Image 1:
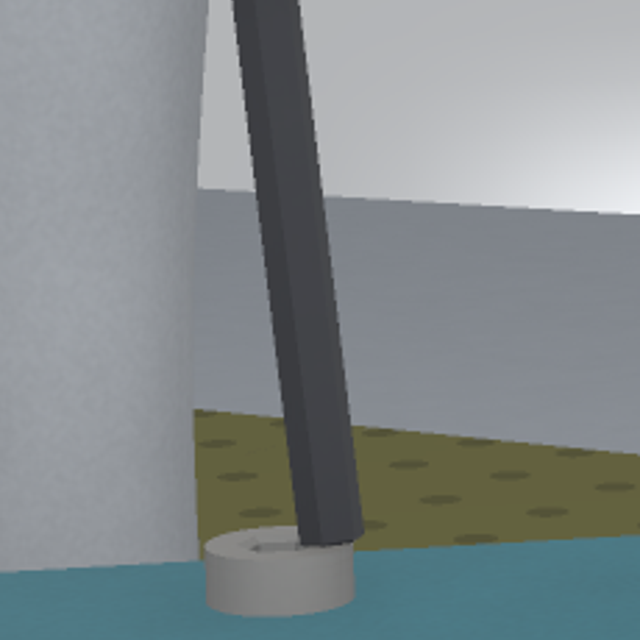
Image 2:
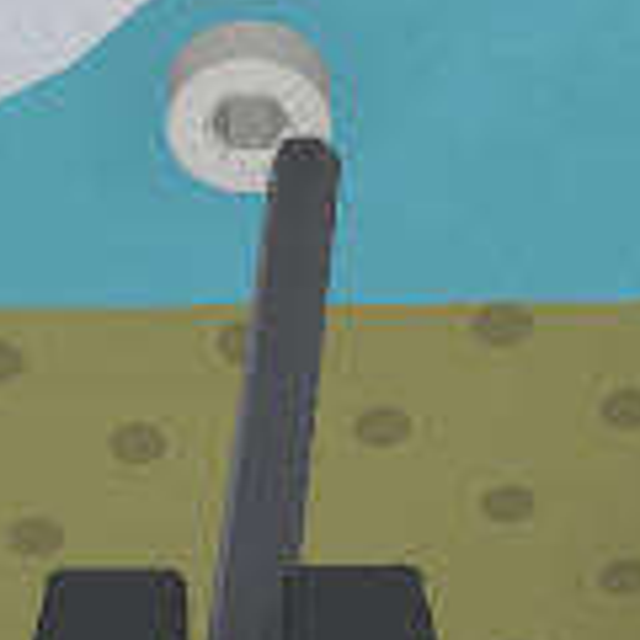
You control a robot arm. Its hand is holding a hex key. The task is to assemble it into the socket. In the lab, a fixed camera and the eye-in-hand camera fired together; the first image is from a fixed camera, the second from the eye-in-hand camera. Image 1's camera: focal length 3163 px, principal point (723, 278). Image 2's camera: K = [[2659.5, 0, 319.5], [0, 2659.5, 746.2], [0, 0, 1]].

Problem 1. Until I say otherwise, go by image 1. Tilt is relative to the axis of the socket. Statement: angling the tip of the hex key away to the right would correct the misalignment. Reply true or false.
false
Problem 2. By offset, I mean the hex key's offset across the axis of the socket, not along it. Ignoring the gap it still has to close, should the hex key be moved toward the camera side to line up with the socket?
No
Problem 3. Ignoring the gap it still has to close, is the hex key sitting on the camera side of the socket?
Yes
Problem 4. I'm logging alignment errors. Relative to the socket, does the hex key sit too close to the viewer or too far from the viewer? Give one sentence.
It sits too close to the viewer.
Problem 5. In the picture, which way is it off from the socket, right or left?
right
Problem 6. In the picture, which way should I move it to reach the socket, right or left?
left
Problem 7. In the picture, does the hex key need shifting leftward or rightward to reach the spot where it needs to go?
It needs shifting leftward.
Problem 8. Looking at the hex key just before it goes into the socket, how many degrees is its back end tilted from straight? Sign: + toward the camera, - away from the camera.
-4°
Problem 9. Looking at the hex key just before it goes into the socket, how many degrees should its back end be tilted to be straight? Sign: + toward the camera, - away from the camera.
+4°
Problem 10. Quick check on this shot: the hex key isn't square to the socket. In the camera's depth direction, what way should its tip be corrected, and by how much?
Away from the camera, 4°
